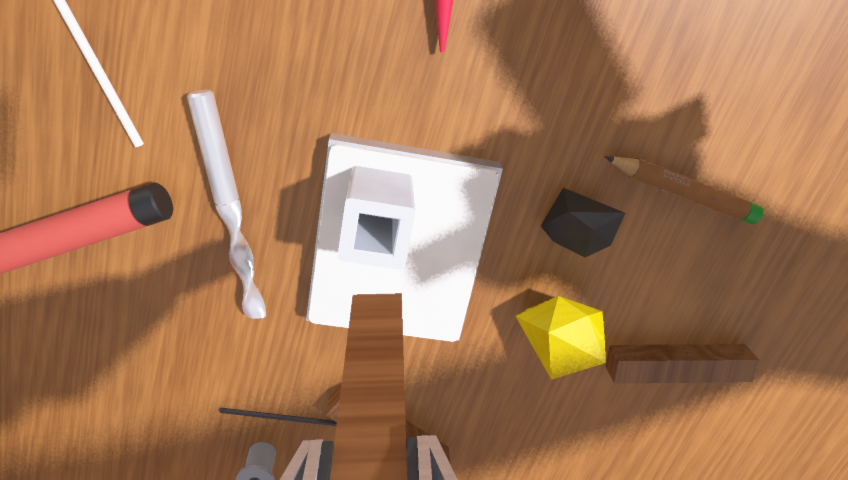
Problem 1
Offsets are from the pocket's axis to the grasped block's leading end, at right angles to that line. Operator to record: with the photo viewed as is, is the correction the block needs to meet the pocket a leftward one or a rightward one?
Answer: Leftward

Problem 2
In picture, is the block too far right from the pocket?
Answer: Yes

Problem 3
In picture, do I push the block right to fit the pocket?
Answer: No

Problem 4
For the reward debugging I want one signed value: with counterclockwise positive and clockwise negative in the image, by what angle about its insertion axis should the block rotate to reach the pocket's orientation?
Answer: -11°

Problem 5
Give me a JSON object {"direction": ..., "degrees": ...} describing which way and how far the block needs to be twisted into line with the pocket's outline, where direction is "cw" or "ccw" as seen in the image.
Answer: {"direction": "cw", "degrees": 11}
